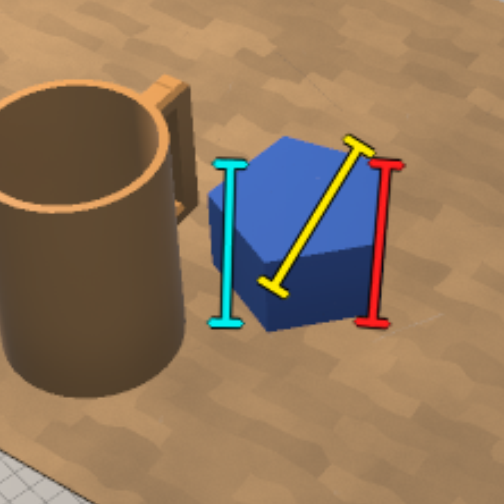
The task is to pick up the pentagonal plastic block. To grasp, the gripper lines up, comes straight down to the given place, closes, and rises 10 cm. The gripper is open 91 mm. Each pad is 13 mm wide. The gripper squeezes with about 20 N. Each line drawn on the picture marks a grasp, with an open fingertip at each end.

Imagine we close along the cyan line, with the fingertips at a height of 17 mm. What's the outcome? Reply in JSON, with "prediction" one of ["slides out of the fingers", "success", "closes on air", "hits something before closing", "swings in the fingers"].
{"prediction": "slides out of the fingers"}
